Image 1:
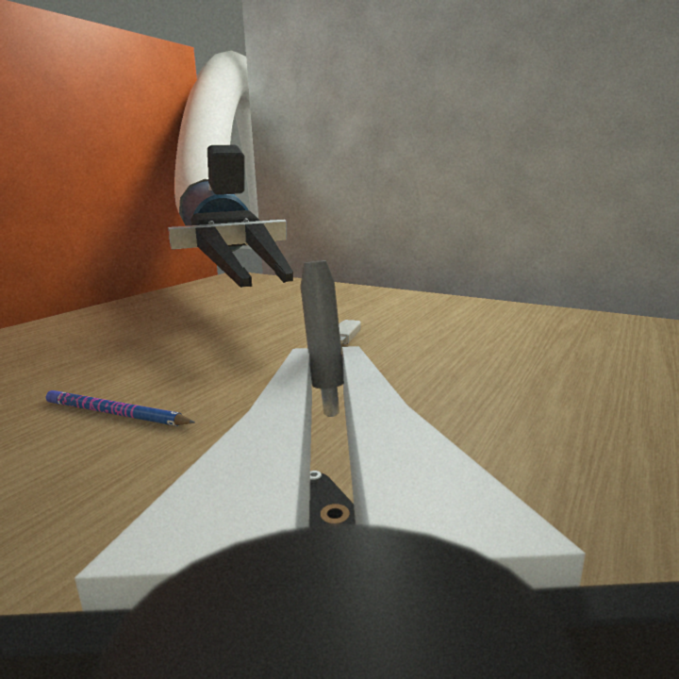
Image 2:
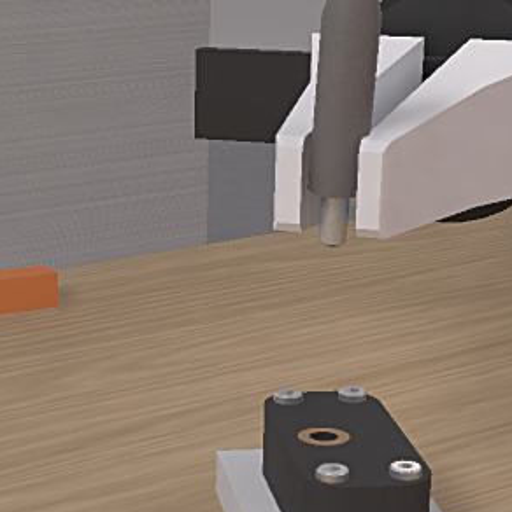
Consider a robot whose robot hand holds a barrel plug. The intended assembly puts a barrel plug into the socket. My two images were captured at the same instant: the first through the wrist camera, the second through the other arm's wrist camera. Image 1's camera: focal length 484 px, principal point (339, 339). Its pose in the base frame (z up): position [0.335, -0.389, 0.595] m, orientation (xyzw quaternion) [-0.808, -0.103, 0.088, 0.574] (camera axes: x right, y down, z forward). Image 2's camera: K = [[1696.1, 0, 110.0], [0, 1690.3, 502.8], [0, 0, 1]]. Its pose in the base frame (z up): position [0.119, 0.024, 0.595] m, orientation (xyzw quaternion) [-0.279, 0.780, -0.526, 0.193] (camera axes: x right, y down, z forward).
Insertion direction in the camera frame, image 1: [0.02, 0.95, 0.33]
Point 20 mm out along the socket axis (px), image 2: (327, 341)
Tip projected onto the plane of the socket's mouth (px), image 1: (335, 513)
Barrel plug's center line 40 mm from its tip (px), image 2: (349, 35)
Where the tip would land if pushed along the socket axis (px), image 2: (323, 436)
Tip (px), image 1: (331, 414)
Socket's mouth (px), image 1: (334, 513)
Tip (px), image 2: (331, 243)
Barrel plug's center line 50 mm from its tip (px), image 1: (315, 263)
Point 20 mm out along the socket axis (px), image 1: (333, 465)
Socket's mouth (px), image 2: (323, 436)

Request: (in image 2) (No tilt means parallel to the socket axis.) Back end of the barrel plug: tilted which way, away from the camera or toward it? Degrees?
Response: Toward the camera, 7°

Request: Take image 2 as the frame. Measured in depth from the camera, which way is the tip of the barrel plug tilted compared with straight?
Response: Away from the camera
